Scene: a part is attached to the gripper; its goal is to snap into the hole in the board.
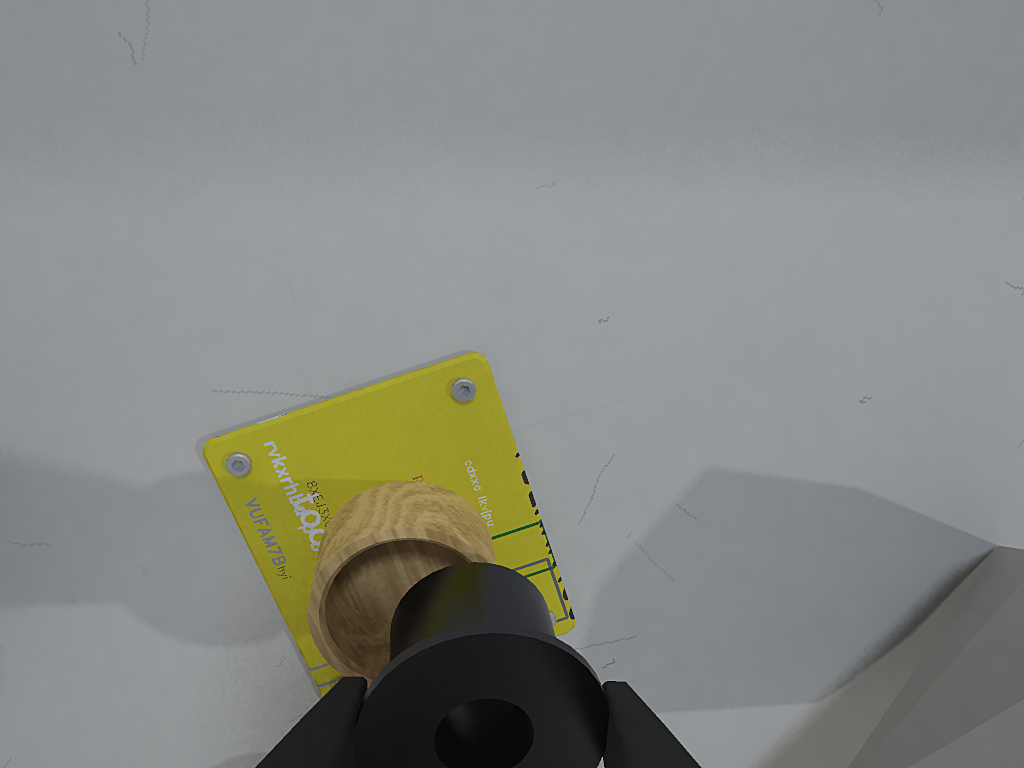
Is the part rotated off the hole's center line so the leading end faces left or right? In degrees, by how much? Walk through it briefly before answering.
Leading end at x=471, y=630
20 mm back along its center line: x=481, y=718
If it were straight, that would be at x=480, y=715
The difference has a component of 1.2 px right
At about 6.93 px/mm, that's 1.2 / 6.93 = 0.2 mm
Its rear end leans asin(0.2 / 20) = 1° that way, so its leading end points left
Final answer: 1 deg left

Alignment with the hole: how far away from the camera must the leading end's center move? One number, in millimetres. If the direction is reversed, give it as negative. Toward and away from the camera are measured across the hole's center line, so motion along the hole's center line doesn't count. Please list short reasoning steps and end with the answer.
Leading end at x=471, y=630, hole at x=406, y=613
Gap along the axis ≈ 2.9 mm
Pushed straight in, it lands at x=470, y=620
Its miss has a component of 11.6 px farther from the camera
Scale that way ≈ 5.02 px/mm
Offset = 11.6 / 5.02 = 2.3 mm
Final answer: -2.3

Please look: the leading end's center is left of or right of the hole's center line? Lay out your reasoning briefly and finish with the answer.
Leading end at x=471, y=630, hole at x=406, y=613
Gap along the axis ≈ 2.9 mm
Pushed straight in, it lands at x=470, y=620
Its miss has a component of 62.9 px right
Scale that way ≈ 5.97 px/mm
Offset = 62.9 / 5.97 = 10.5 mm
Final answer: right

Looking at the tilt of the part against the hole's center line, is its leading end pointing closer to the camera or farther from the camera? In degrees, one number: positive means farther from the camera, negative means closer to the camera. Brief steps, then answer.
If it were straight, the part would be seen about 36° from end-on
It's seen about 38° from end-on
Its rear end leans 38 - 36 = 2° farther from the camera, so its leading end points closer to the camera
Final answer: -2
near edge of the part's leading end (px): x=468, y=562
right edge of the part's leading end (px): x=550, y=623
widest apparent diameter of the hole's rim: 163 px
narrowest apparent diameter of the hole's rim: 136 px
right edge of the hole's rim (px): x=487, y=607
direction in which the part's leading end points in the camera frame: [-0.12, -0.37, 0.92]
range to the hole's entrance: 14.9 cm
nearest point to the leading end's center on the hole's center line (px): x=406, y=624
